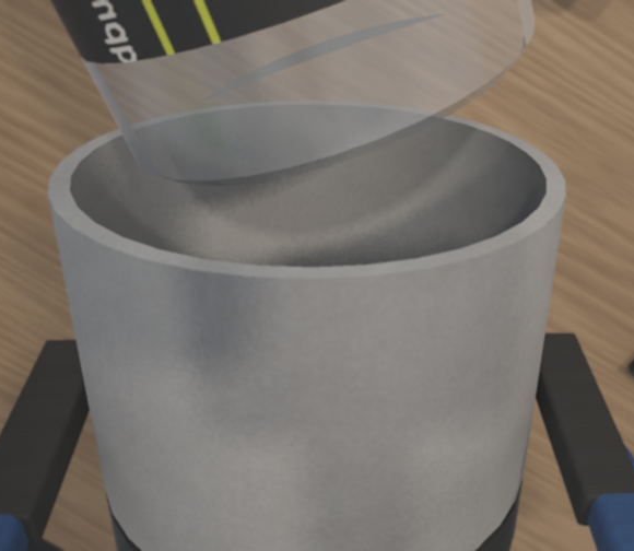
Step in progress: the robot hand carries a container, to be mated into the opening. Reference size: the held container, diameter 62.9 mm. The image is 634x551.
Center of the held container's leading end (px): x=334, y=87

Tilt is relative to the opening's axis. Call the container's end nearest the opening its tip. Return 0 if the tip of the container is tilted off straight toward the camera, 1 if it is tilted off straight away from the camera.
1

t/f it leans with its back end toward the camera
true
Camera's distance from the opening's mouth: 11.9 cm

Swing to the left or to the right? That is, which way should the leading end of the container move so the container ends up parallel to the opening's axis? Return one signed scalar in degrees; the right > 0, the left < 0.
-19

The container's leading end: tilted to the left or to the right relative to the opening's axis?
Right

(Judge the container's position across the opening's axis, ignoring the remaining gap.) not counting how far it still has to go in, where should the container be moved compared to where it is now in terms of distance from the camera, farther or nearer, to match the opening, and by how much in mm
nearer, 2.7 mm
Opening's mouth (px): x=316, y=163
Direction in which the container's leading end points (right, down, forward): [0.29, 0.80, 0.53]

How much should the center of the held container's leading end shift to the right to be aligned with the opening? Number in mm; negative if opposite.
-2.9
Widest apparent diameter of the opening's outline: 474 px
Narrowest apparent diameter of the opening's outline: 162 px
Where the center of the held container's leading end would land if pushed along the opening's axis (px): x=334, y=158
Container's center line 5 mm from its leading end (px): x=323, y=56
